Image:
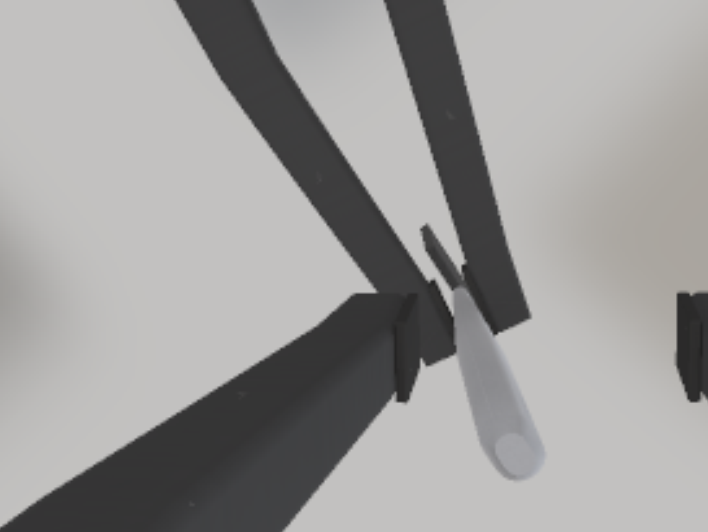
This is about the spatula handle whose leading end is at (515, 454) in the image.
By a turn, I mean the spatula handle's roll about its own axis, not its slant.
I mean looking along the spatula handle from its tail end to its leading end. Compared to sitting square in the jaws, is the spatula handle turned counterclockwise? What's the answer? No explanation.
no
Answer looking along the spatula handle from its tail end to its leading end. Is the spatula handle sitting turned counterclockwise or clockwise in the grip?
clockwise
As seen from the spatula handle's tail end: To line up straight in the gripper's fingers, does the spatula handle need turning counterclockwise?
yes
